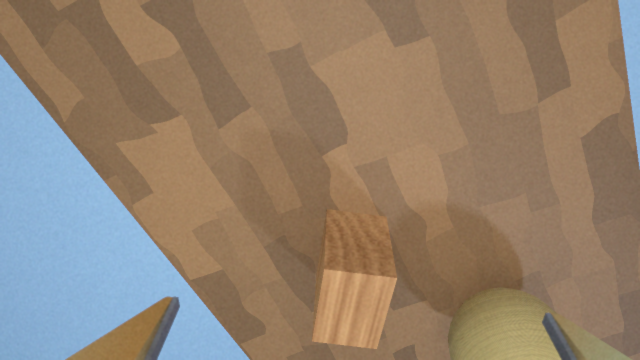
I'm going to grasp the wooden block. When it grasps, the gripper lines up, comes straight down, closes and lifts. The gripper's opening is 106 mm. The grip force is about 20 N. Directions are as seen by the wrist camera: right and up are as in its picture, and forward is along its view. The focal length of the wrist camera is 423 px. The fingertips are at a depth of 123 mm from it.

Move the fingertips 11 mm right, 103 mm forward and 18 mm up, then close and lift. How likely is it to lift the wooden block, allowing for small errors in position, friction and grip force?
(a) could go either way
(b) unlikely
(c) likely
c

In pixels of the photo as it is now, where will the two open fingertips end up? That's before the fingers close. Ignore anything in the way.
(264, 213) and (462, 221)

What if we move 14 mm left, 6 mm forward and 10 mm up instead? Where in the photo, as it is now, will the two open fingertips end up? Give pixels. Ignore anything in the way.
(141, 263) and (486, 277)

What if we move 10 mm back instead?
(167, 311) and (563, 329)
